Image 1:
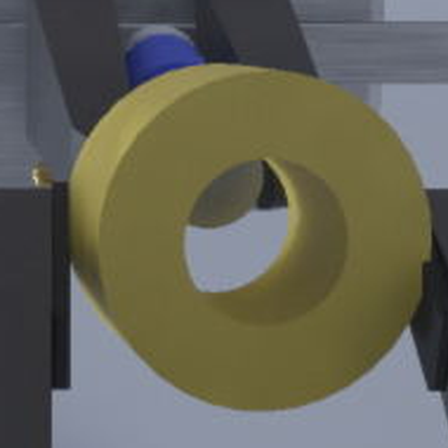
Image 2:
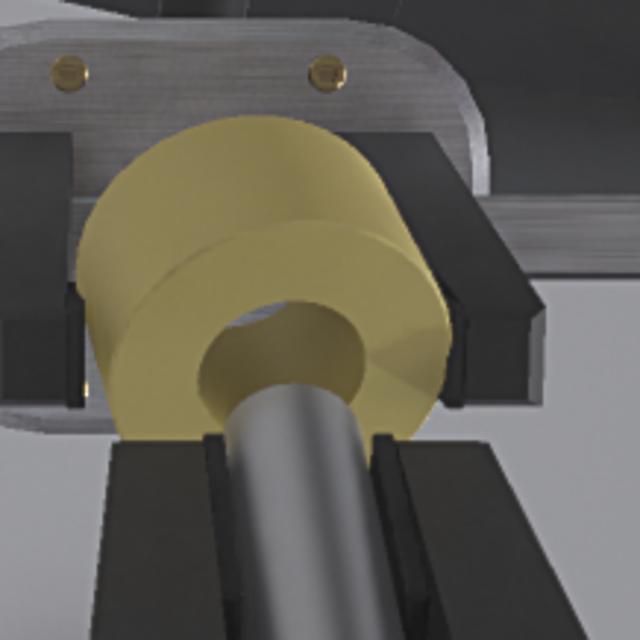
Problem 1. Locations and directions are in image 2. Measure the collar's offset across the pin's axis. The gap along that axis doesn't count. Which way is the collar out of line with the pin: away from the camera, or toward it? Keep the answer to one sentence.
It is out of line away from the camera.
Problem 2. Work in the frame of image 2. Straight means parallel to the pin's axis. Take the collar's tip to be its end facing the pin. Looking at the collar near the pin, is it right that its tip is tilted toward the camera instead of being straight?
No
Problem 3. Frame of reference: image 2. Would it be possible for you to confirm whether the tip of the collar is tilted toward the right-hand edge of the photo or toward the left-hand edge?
It is tilted toward the right-hand edge.
